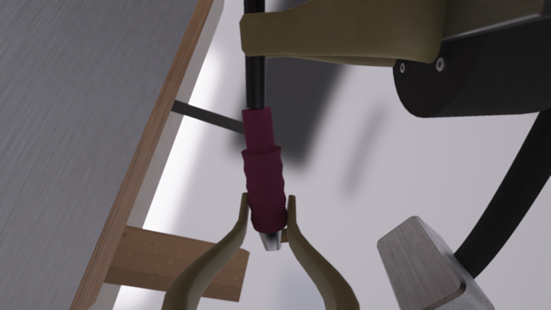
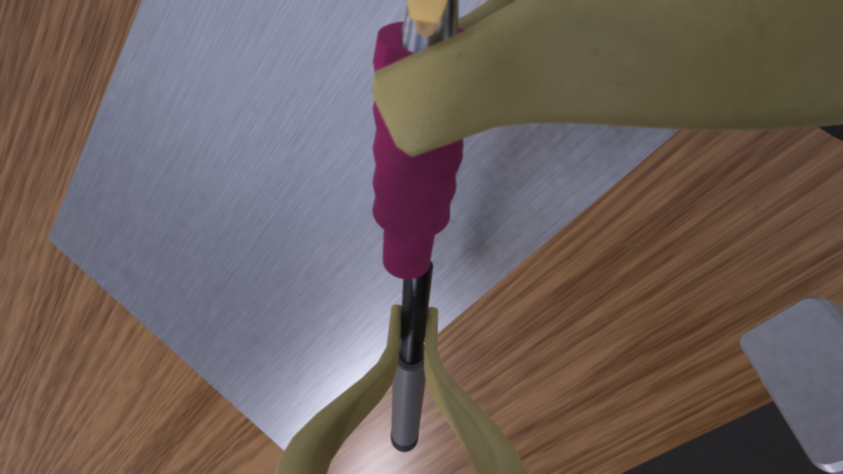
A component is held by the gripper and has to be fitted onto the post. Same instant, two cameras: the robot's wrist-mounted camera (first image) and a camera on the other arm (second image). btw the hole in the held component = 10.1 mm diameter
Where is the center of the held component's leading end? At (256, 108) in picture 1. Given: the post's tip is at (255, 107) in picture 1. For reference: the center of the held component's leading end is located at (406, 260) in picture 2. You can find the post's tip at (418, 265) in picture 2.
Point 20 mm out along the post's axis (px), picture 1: (256, 147)
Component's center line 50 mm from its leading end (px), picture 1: (267, 199)
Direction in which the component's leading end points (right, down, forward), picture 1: [-0.10, -0.96, -0.25]
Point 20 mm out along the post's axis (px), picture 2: (422, 213)
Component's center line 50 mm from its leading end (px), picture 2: (422, 112)
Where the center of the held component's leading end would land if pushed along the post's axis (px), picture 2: (406, 263)
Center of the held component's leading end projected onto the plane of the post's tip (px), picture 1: (256, 106)

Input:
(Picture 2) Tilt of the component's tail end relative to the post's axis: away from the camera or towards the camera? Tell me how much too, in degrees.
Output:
Towards, 7°

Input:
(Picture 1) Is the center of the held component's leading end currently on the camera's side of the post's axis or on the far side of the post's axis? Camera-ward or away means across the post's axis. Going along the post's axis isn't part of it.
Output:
Far side

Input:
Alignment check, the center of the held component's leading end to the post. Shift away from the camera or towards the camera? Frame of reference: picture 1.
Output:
Towards
